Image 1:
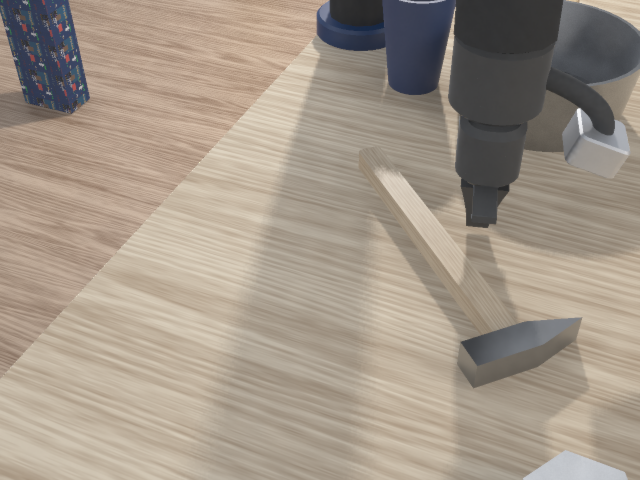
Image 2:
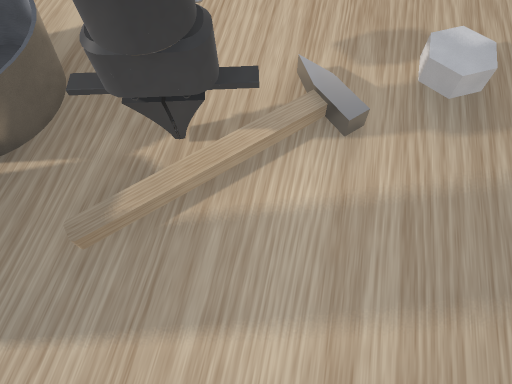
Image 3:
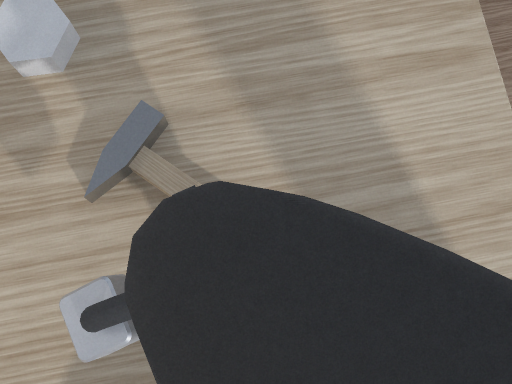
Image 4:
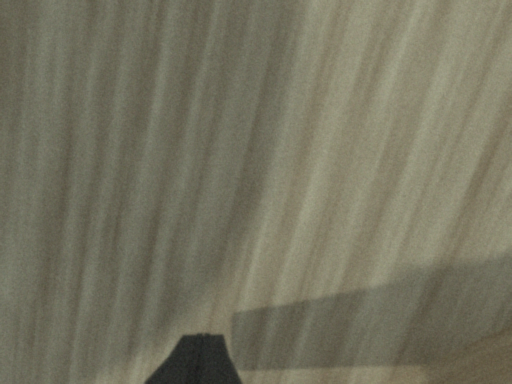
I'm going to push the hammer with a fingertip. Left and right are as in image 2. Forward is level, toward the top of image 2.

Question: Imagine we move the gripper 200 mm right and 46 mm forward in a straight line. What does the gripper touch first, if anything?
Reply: The hammer
